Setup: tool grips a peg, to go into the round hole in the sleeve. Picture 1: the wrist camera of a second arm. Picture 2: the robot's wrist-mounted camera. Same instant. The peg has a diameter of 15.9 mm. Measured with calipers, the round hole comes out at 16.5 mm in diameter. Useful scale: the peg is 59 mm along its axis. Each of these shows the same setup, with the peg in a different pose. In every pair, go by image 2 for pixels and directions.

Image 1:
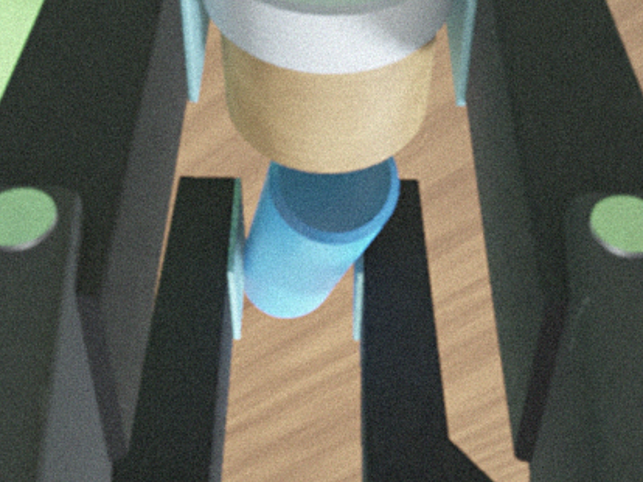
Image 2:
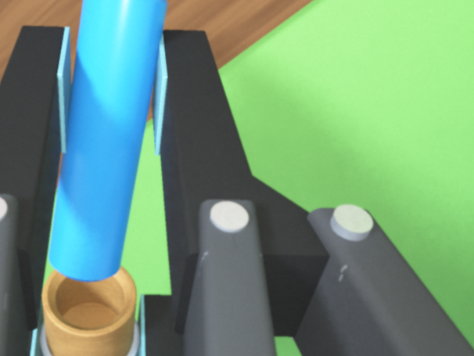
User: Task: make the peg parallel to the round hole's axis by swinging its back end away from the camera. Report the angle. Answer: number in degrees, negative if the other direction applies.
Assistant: -20.3
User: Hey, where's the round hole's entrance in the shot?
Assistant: (89, 292)

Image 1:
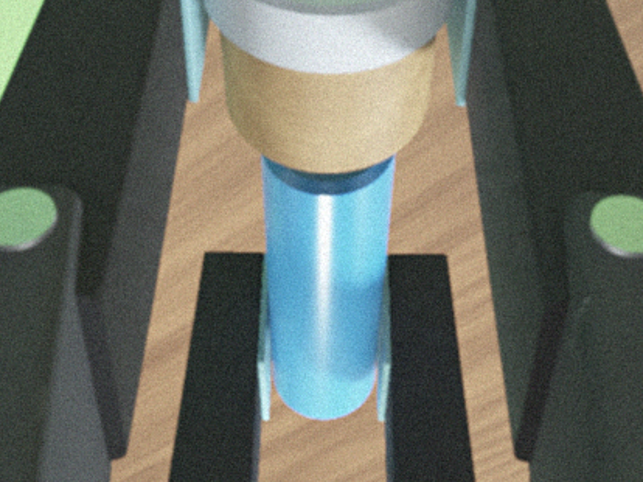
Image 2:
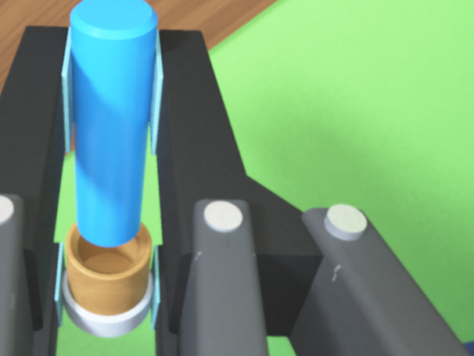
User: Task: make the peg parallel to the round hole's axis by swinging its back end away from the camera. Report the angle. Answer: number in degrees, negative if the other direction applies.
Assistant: 0.0
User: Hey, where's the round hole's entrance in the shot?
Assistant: (108, 241)

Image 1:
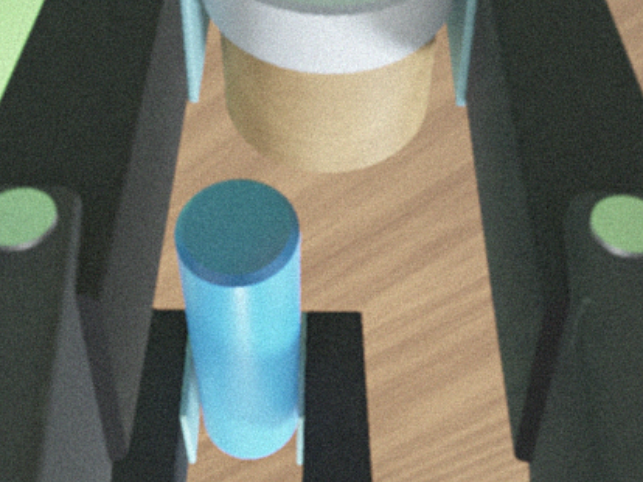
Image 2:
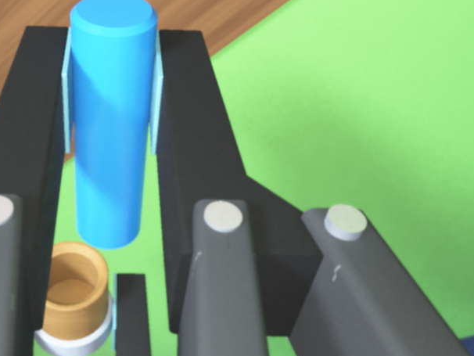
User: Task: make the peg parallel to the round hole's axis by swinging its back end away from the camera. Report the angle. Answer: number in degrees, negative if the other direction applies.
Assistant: -2.6
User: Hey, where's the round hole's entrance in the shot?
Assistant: (68, 273)

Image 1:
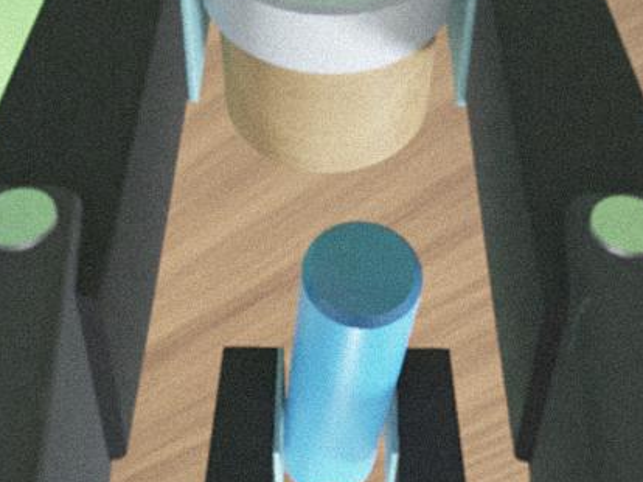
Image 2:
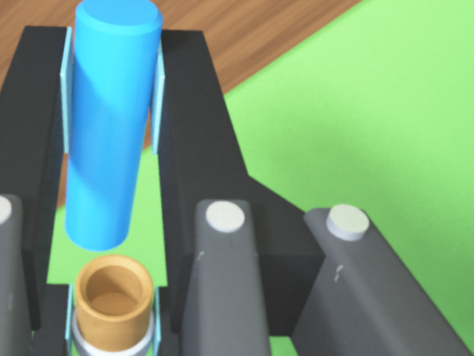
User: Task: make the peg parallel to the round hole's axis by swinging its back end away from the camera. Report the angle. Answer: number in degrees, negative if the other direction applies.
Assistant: -1.2
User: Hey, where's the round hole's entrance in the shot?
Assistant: (114, 285)

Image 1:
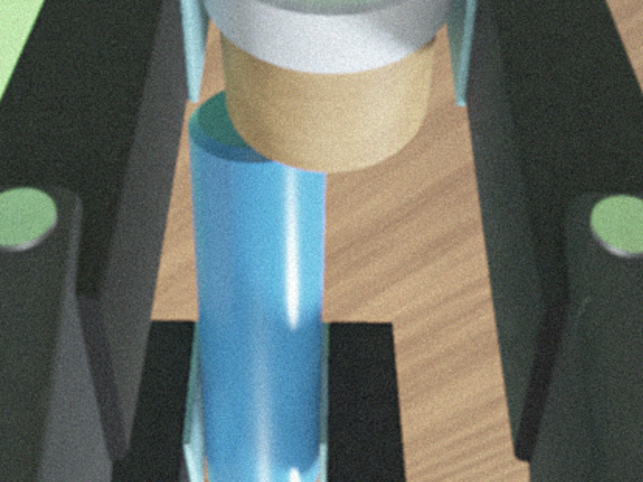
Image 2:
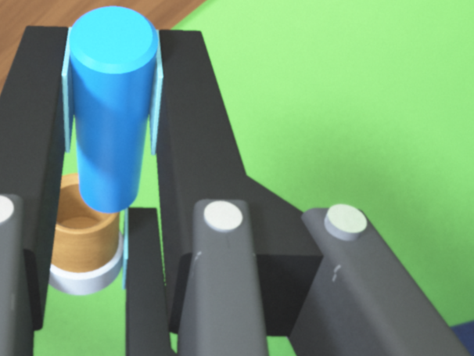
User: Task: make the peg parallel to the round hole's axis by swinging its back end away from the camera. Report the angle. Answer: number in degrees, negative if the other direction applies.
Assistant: +17.5
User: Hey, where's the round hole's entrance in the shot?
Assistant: (79, 200)

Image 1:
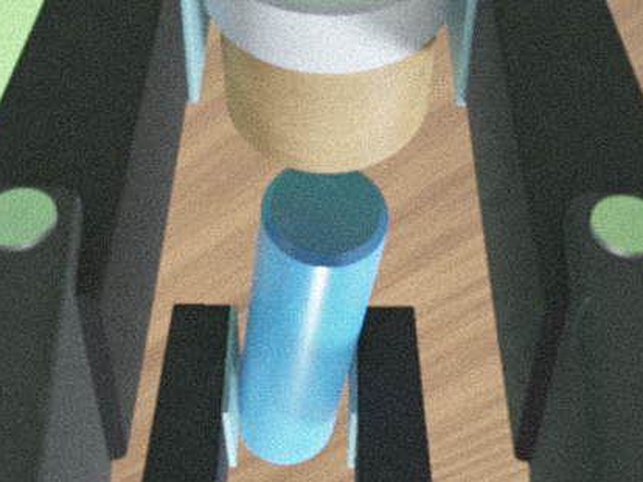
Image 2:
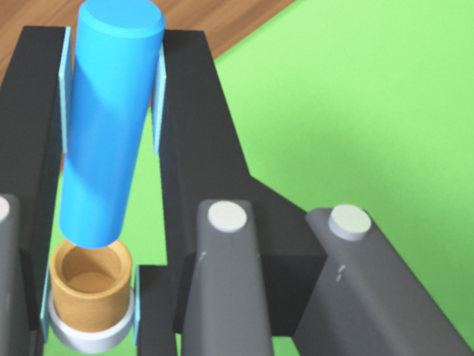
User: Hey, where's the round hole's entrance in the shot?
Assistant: (91, 261)
